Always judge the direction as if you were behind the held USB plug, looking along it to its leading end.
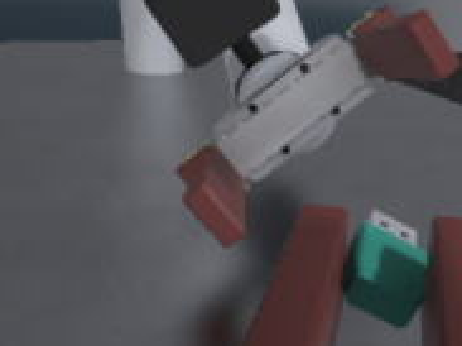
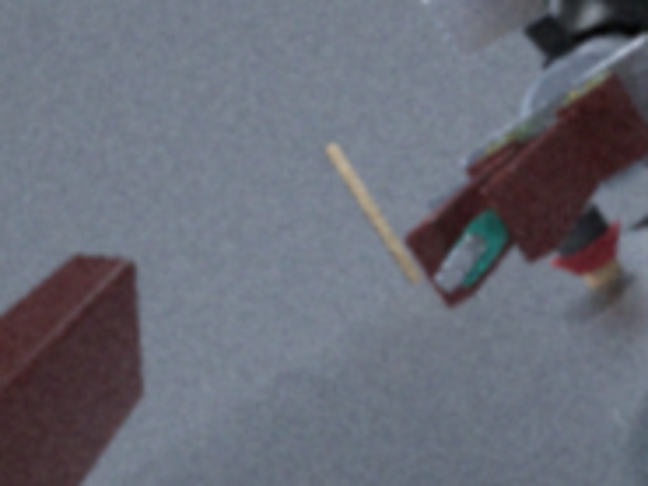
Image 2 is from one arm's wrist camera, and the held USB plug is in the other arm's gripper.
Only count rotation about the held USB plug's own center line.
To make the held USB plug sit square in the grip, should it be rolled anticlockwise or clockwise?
Anticlockwise
